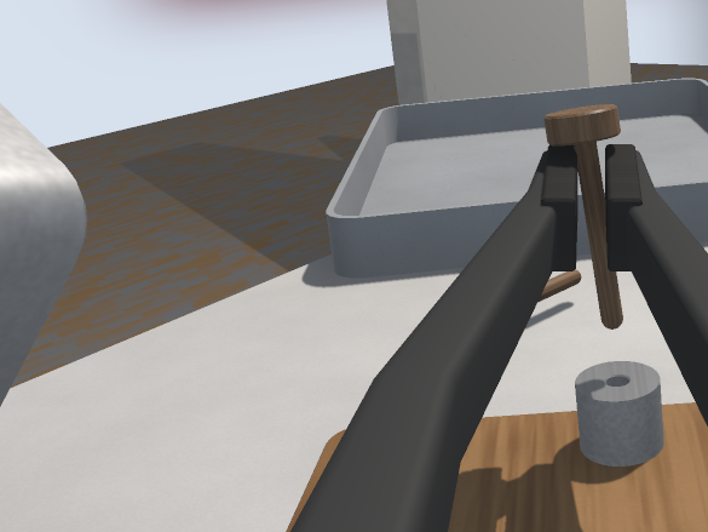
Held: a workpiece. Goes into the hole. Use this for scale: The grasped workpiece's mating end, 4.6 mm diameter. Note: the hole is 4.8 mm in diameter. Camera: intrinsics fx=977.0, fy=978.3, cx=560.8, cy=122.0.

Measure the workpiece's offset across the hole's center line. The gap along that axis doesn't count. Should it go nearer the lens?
Yes
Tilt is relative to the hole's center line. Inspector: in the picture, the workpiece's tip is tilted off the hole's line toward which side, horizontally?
Right
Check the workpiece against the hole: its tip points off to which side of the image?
Right
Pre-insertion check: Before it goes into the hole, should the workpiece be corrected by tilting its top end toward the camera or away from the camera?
Its top end should be tilted 7° toward the camera.
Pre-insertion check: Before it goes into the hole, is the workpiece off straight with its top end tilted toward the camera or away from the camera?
Its top end is tilted 7° away from the camera.
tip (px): (613, 328)
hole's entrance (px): (617, 380)
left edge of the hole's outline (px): (605, 381)
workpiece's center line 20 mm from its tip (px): (599, 234)
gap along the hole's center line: 10.0 mm
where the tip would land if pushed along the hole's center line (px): (617, 373)
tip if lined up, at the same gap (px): (613, 335)
